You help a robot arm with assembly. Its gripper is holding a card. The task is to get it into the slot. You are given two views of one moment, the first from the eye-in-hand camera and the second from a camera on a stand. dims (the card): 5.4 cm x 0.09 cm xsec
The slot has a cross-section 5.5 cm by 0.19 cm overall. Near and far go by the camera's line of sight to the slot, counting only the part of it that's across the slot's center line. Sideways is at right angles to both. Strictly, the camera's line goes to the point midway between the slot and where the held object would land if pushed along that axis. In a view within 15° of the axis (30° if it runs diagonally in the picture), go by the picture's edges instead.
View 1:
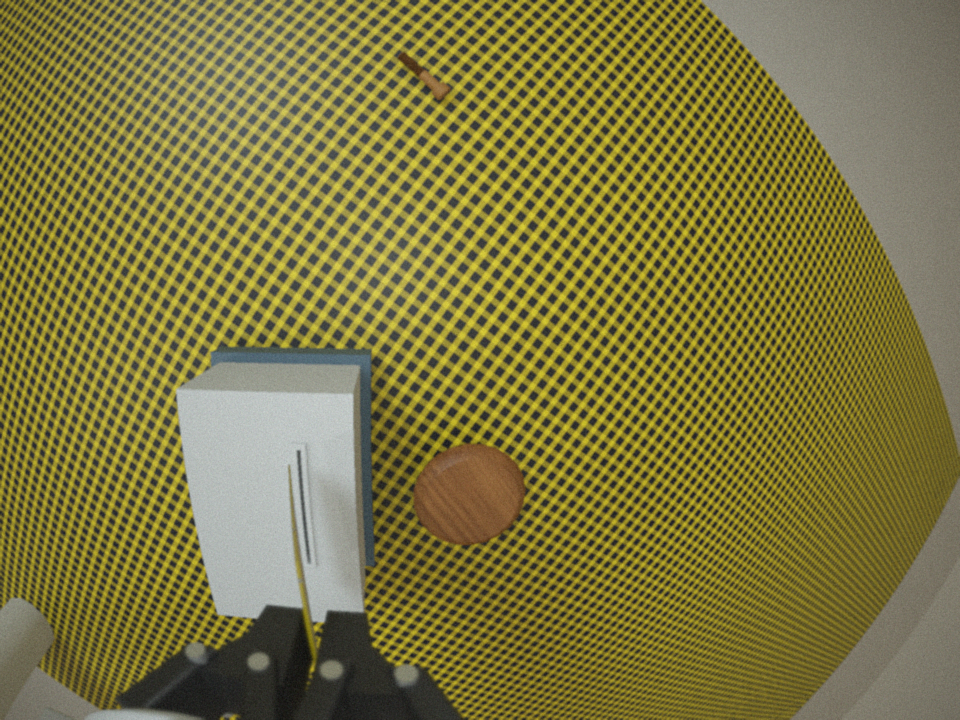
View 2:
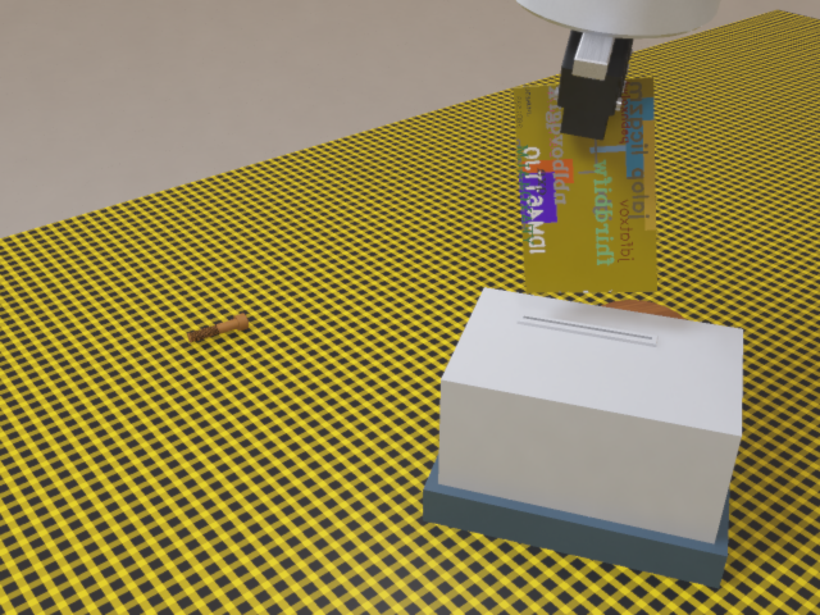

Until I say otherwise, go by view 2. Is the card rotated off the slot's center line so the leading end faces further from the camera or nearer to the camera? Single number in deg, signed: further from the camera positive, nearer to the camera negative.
-13
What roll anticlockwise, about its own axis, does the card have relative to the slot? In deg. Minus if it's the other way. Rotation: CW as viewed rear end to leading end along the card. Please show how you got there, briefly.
Across its leading end, its midline runs from (529, 292) to (653, 291)
Matched to the slot, that would run from (529, 292) to (653, 292)
So it's rolled about 2° anticlockwise
So: 2
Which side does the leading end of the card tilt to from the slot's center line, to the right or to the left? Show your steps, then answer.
Leading end at (590, 292)
50 mm back along its center line: (585, 173)
If it were straight, that would be at (604, 182)
The difference has a component of 19.8 px to the left
At about 2.57 px/mm, that's 19.8 / 2.57 = 7.7 mm
Its rear end leans asin(7.7 / 50) = 9° that way, so its leading end points to the right
So: right
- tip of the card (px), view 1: (297, 531)
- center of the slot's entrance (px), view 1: (303, 510)
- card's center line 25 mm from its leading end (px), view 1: (300, 558)
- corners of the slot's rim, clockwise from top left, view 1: (296, 450), (300, 451), (311, 563), (307, 563)
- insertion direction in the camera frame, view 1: [-0.20, -0.19, 0.96]
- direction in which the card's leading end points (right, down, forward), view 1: [-0.40, -0.02, 0.92]
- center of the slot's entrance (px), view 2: (586, 327)
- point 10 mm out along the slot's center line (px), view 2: (589, 307)
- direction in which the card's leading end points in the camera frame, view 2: [0.10, 0.95, 0.31]
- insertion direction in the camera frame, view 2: [0.00, 0.84, 0.54]
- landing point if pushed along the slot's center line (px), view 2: (585, 327)
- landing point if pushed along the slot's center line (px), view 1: (303, 510)
